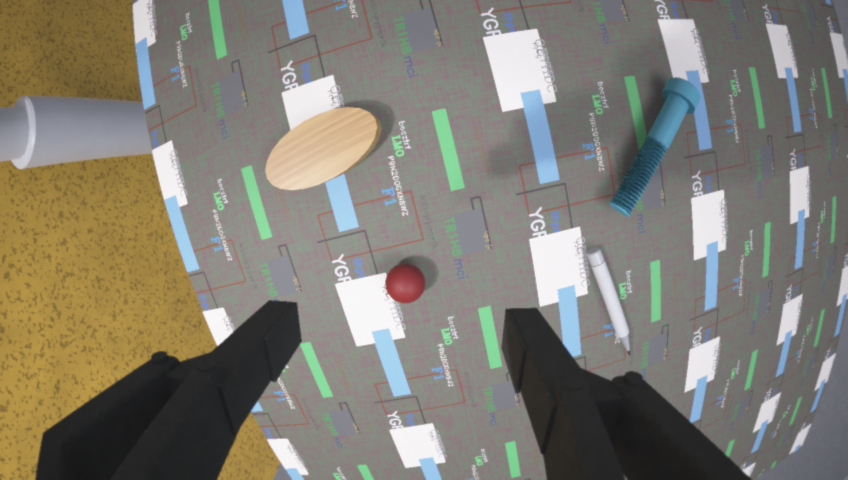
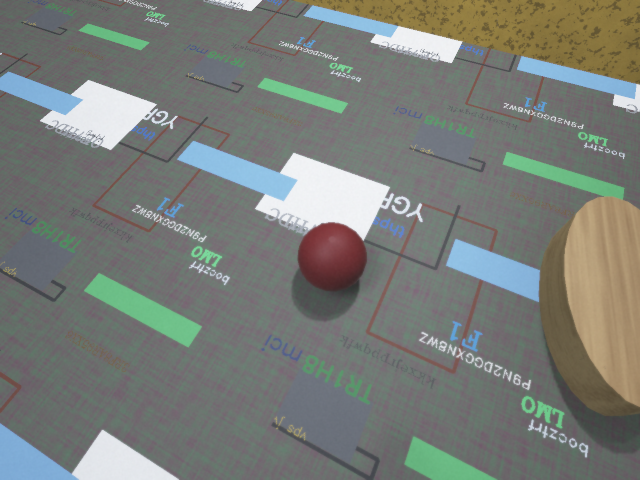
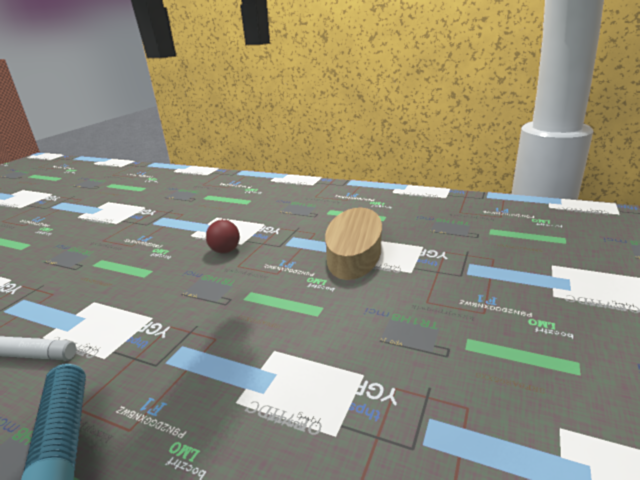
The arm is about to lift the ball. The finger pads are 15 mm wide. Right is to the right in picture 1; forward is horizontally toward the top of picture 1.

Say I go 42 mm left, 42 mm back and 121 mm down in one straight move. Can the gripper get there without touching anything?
Yes
